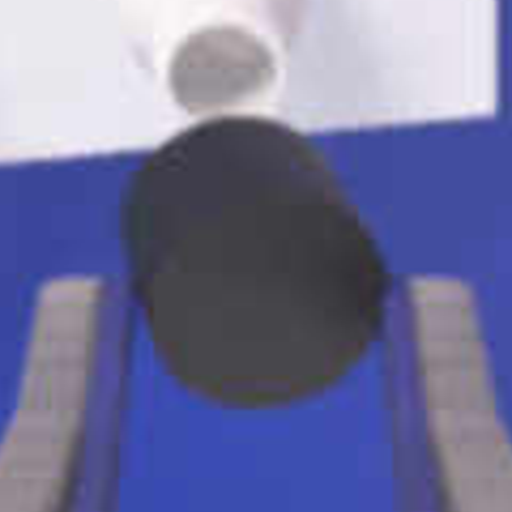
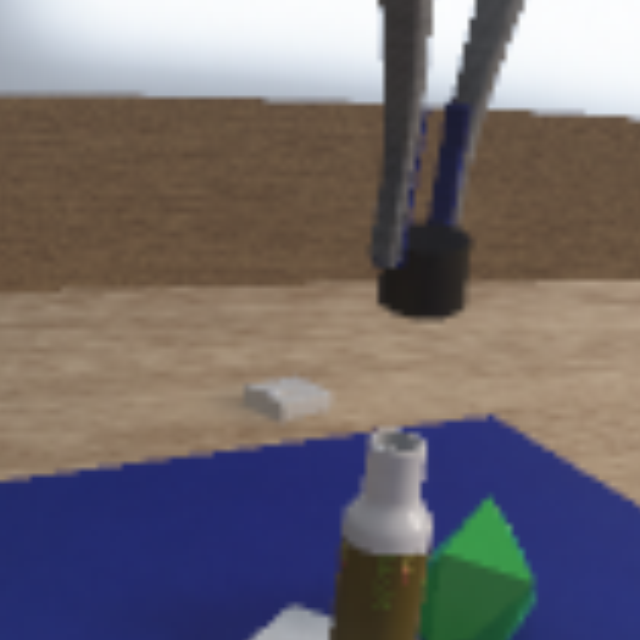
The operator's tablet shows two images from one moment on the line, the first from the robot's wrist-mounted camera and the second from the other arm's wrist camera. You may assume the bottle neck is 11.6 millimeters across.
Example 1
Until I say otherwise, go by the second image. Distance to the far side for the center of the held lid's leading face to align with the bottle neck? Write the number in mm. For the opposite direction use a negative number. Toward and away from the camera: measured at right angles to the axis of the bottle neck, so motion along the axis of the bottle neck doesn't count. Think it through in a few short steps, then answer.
The second image: leading end at (421, 302), bottle neck at (398, 440)
The first image: leading end at (231, 218), bottle neck at (222, 76)
Let g be the gap along the axis, d the offset away from the second image's camera, and s the offset to the right in the second image
s ≈ 1.1 mm
In the second image it looks 27.0 mm out along the axis: 0.93 g + 0.37 d = 27.0
In the first image it looks -1.2 mm across the axis (right is positive): -0.96 d - 0.27 s = -1.2
Solving: g = 28.7 mm, d = 0.9 mm
So: -0.9
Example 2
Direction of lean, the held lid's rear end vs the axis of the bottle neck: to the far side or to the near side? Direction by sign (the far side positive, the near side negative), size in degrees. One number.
-7
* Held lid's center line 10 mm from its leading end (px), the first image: (258, 280)
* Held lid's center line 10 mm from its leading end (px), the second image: (425, 254)
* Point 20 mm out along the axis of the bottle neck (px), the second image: (410, 345)
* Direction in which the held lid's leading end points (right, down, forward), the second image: [-0.08, 0.88, 0.47]
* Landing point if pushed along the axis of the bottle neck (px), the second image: (403, 439)
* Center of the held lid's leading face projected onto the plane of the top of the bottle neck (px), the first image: (207, 70)
